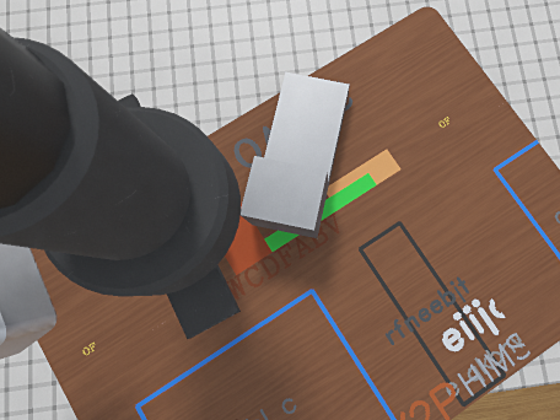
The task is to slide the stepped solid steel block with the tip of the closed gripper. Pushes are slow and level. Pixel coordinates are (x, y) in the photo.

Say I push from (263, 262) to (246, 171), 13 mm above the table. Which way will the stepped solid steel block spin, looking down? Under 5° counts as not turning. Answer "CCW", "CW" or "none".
CW
